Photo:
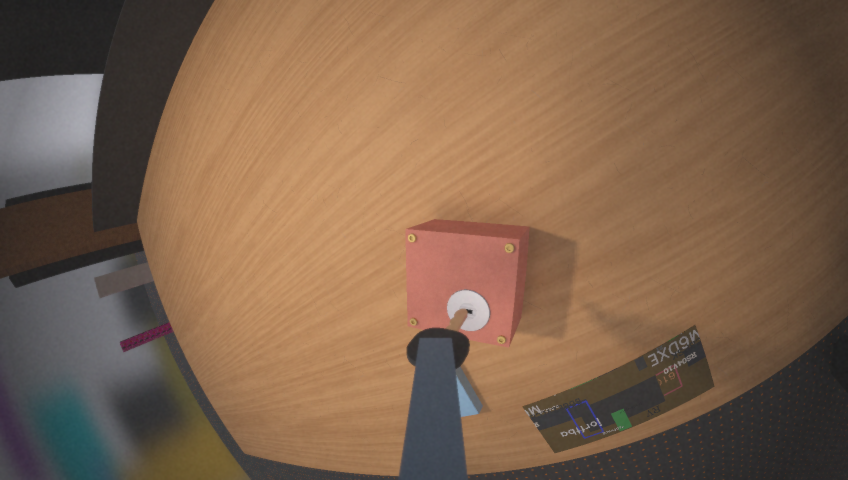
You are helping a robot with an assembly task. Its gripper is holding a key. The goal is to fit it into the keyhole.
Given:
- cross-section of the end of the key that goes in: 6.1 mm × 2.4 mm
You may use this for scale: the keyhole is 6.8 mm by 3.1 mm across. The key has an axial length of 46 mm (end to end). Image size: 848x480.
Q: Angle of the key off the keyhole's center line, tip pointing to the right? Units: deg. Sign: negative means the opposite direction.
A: 0
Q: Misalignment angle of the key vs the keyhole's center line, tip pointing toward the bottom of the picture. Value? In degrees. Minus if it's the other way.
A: -8
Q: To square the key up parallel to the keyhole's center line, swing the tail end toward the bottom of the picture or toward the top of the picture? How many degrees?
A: up, 8°
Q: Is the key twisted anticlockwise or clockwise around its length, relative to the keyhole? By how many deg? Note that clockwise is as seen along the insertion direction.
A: Hard to tell from this view: probably between 7° clockwise and 21° anticlockwise. A closer look or another angle would help.
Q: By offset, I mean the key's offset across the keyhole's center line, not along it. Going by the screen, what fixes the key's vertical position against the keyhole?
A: Bring it lower
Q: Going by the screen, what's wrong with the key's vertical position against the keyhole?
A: It's high
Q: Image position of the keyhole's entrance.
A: (467, 311)
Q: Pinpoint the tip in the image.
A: (464, 310)
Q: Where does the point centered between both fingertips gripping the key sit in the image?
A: (435, 352)
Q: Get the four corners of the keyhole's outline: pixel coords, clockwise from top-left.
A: (462, 308), (472, 310), (472, 314), (462, 312)
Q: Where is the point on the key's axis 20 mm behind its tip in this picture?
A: (449, 332)
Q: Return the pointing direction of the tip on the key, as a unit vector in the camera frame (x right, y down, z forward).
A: [0.44, -0.34, 0.83]
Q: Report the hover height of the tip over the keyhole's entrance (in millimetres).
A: 35.4 mm
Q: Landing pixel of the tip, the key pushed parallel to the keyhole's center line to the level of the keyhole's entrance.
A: (482, 287)
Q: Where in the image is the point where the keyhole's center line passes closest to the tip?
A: (446, 336)
